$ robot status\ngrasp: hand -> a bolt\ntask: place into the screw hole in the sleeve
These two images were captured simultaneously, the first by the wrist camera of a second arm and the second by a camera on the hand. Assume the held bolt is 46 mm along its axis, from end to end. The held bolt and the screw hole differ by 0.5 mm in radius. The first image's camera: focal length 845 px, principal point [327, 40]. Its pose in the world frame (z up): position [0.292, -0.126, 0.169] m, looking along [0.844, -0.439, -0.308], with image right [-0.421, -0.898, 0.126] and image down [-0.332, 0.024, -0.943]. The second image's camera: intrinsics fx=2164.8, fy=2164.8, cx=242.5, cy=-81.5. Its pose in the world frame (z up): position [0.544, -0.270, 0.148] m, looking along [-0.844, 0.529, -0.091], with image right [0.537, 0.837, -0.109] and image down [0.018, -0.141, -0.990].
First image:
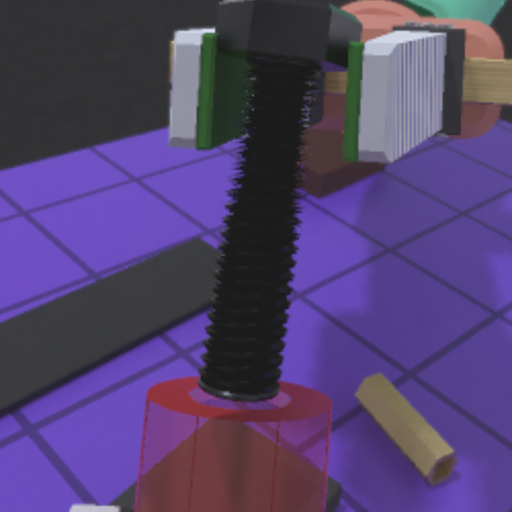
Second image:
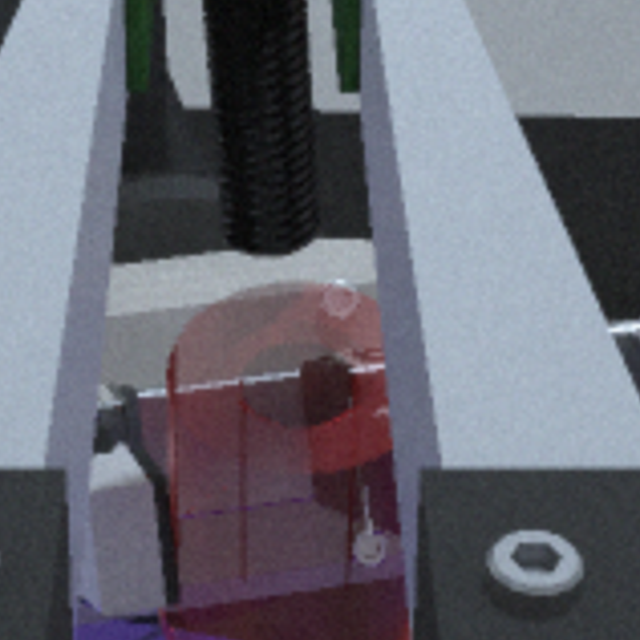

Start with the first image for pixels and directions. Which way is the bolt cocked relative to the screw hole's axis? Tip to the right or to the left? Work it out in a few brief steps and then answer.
Tip at [237, 389]
30 mm back along its center line: [274, 134]
If it were straight, that would be at [260, 133]
The difference has a component of 13.1 px to the right
At about 8.16 px/mm, that's 13.1 / 8.16 = 1.6 mm
Its rear end leans asin(1.6 / 30) = 3° that way, so its tip points to the left
Answer: left
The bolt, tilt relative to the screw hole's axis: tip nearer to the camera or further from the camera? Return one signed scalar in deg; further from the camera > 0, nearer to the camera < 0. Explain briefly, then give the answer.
If it were straight, the bolt would be seen about 78° from end-on
It's seen about 74° from end-on
Its rear end leans 78 - 74 = 4° nearer to the camera, so its tip points further from the camera
Answer: +4
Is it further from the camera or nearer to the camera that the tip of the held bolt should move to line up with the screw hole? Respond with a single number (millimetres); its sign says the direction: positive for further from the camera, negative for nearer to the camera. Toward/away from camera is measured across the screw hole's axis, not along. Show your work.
The first image: tip at [237, 389], screw hole at [240, 396]
The second image: tip at [271, 228], screw hole at [299, 372]
Let g be the gap along the axis, d the offset away from the first image's camera, and s the offset to the right in the first image
s ≈ -0.4 mm
In the first image it looks 0.7 mm out along the axis: 0.98 g + 0.22 d = 0.7
In the second image it looks 13.8 mm out along the axis: 0.71 g - 0.69 d - 0.16 s = 13.8
Solving: g = 4.2 mm, d = -15.6 mm
Answer: +15.6
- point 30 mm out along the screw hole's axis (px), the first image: [260, 171]
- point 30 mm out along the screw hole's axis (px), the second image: [304, 119]
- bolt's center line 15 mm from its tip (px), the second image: [262, 103]
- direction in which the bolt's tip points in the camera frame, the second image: [0.06, 0.86, 0.50]
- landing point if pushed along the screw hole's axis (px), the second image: [270, 261]
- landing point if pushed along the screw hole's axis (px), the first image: [234, 428]
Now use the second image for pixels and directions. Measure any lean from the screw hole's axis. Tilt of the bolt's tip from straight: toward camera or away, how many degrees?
Toward, 3°
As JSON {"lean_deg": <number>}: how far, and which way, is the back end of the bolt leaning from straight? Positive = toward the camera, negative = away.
{"lean_deg": -3}
